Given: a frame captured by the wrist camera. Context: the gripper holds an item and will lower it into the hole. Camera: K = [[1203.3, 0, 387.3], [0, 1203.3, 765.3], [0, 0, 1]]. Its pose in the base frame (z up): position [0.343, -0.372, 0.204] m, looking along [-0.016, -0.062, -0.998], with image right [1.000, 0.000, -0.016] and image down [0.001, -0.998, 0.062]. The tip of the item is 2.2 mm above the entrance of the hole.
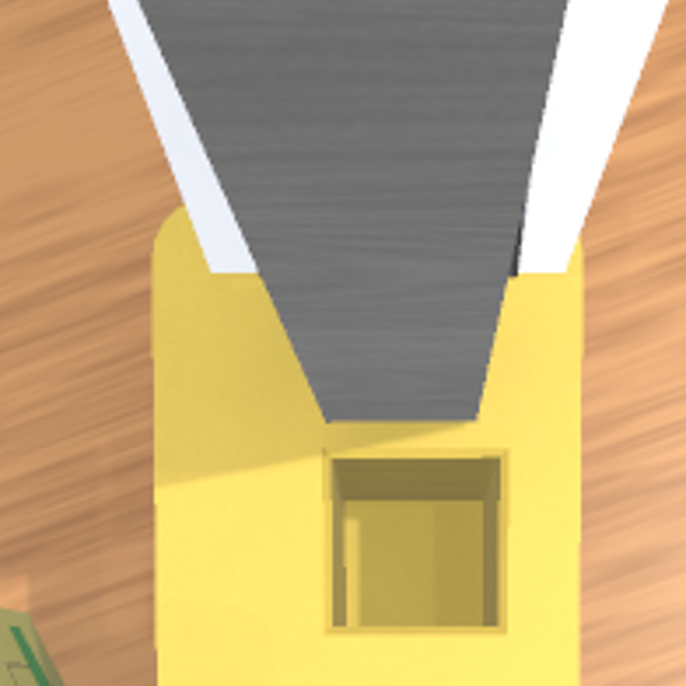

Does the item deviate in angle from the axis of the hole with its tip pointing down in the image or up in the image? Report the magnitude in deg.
2° up
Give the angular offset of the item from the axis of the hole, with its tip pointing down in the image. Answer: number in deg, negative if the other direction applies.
-2
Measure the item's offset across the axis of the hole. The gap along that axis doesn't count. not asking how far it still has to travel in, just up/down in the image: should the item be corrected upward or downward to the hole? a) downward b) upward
a
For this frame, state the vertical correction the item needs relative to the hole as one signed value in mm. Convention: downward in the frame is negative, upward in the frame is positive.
-23 mm
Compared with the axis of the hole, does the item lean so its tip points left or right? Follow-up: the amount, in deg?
1° right
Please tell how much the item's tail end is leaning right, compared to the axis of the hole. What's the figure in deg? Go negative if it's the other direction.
-1
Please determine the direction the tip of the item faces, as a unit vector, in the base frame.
[0.02, 0.03, -1.00]
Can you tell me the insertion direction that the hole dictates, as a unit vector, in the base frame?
[0.00, 0.00, -1.00]
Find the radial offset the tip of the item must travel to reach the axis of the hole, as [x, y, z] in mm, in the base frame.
[1.7, -22.8, 0.0]
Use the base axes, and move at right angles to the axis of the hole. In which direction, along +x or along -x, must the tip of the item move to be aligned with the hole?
+x
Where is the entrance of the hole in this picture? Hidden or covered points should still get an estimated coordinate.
(415, 541)
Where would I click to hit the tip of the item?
(401, 344)
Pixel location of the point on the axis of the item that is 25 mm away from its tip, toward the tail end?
(395, 279)
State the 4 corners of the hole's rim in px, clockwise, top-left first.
(330, 456), (500, 455), (499, 626), (331, 626)
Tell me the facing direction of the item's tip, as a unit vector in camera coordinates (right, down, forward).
[0.03, -0.10, 0.99]
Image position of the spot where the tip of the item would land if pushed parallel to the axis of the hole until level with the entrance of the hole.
(401, 349)
